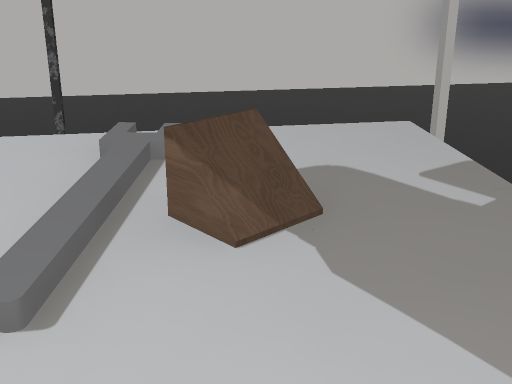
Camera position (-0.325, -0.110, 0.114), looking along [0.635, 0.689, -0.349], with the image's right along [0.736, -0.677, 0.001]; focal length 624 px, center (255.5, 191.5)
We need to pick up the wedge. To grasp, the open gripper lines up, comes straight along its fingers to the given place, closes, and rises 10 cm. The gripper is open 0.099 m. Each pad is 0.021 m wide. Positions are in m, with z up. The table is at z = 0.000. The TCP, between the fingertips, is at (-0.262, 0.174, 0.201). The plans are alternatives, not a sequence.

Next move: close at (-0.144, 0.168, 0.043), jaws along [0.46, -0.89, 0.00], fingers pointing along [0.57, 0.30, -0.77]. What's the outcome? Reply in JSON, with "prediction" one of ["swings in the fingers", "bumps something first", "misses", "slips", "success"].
{"prediction": "bumps something first"}

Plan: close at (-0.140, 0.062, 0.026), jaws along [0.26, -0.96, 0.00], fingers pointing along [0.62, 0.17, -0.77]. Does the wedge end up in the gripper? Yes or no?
No

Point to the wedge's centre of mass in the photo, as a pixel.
(235, 181)
